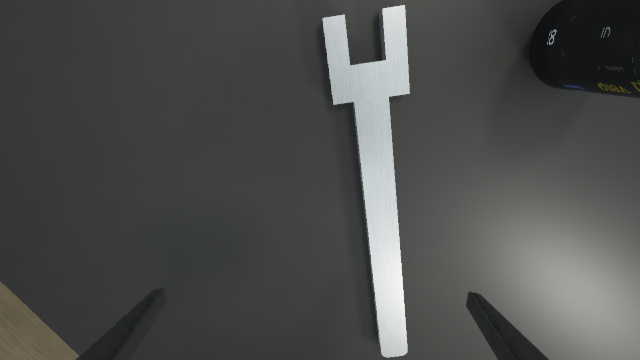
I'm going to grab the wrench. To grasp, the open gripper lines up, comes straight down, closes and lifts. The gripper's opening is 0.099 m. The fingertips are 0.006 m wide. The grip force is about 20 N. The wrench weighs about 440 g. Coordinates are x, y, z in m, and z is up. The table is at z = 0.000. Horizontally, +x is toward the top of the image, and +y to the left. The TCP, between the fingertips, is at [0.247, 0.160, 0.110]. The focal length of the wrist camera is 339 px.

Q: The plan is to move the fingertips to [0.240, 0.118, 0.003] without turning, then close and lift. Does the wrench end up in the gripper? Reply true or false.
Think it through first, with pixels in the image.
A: Open fingertips: [305, 193] and [461, 195]
Their height above the table: 0.003 m
Way in: clear.
The fingers overlap it by 0.009 m from their tips.
Width at the pads: 0.019 m
Once gripped, the pads press on it about 10° from head-on.
Weight: about 440 g
Center of mass: [379, 195], 0.001 m horizontally from the middle of where it's gripped
The pads can hold that.
Answer: true
